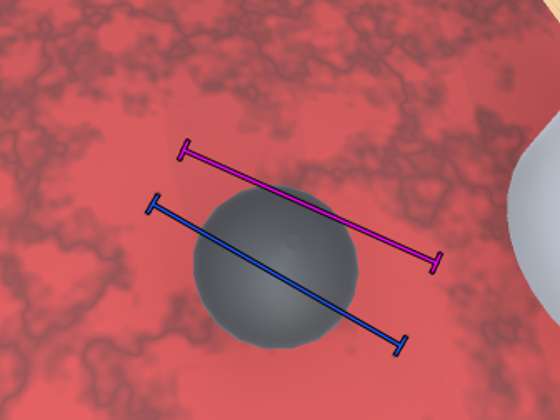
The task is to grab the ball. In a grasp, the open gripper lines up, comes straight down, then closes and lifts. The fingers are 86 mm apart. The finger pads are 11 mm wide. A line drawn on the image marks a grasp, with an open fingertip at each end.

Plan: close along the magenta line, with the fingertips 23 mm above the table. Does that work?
No.
